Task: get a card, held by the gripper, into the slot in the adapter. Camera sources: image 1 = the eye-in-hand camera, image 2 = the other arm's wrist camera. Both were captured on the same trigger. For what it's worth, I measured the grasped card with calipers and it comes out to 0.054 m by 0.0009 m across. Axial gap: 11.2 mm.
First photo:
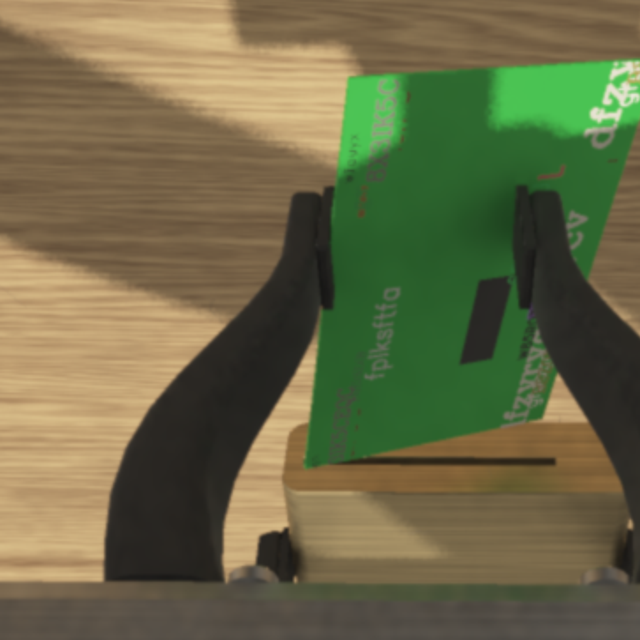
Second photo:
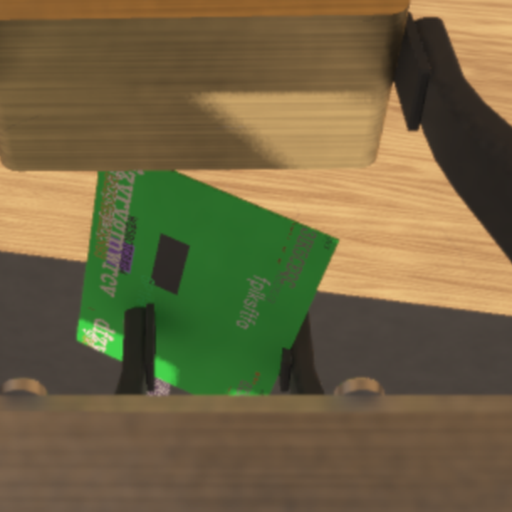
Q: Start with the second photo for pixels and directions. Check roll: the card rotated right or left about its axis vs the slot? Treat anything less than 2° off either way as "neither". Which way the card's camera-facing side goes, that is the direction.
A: Left
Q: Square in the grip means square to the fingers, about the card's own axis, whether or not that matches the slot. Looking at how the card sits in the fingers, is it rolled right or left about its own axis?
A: Left
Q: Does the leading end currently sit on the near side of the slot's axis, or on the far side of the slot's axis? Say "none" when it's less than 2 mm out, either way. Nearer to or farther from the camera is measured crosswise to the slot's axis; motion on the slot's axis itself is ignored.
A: Near side
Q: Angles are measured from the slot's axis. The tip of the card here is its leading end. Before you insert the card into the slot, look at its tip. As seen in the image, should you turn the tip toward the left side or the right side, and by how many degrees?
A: The left side, 8.8 degrees
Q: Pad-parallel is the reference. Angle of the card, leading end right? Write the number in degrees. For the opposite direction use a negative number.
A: 8.8
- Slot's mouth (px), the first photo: (429, 460)
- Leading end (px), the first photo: (428, 442)
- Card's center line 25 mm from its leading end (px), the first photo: (448, 354)
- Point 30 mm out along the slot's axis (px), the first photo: (428, 360)
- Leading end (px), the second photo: (217, 189)
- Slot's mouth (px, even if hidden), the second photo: (217, 137)
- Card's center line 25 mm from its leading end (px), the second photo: (199, 255)
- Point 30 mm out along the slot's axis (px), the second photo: (215, 223)
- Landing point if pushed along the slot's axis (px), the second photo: (218, 155)
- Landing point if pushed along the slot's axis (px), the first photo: (428, 477)
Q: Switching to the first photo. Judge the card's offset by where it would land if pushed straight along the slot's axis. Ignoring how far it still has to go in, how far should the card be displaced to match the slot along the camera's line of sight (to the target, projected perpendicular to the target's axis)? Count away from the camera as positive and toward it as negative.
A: +4.7 mm
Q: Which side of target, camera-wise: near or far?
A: Near.
